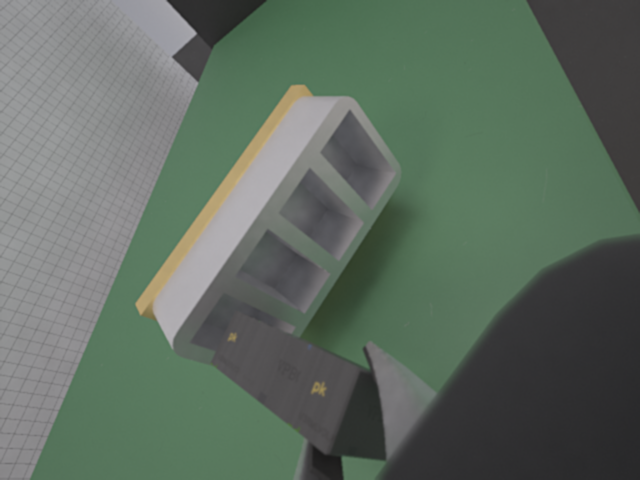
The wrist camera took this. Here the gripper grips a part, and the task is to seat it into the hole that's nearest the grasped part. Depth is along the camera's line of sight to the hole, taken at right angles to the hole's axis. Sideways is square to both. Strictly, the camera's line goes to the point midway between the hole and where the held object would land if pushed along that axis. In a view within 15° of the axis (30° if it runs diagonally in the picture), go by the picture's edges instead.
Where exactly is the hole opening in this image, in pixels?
(248, 334)
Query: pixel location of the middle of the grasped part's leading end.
(264, 350)
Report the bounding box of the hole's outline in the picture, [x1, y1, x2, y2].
[189, 292, 295, 368]
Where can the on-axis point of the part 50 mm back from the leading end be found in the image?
(339, 393)
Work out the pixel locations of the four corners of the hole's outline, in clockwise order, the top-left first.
(223, 292), (295, 327), (268, 368), (189, 342)
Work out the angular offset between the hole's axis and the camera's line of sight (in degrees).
43°
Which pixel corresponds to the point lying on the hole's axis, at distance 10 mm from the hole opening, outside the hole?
(257, 344)
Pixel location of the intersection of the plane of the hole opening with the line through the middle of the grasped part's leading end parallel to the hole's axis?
(253, 337)
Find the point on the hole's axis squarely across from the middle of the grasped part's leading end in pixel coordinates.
(259, 346)
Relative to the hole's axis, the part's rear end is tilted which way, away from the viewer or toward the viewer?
toward
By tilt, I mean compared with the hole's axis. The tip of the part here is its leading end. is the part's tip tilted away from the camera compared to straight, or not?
yes
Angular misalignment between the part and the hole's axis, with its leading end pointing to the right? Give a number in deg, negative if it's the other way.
-11
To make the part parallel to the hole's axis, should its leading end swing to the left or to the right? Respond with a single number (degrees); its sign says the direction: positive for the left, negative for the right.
-11
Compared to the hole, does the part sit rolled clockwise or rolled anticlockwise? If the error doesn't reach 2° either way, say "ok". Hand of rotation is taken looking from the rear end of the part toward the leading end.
ok
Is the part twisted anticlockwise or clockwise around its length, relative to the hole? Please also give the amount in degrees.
anticlockwise, 1°
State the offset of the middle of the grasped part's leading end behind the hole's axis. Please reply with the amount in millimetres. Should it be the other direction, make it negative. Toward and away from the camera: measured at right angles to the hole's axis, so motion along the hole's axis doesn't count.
+4
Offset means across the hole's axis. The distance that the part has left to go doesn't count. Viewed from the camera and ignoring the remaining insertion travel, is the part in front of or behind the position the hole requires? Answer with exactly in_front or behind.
behind
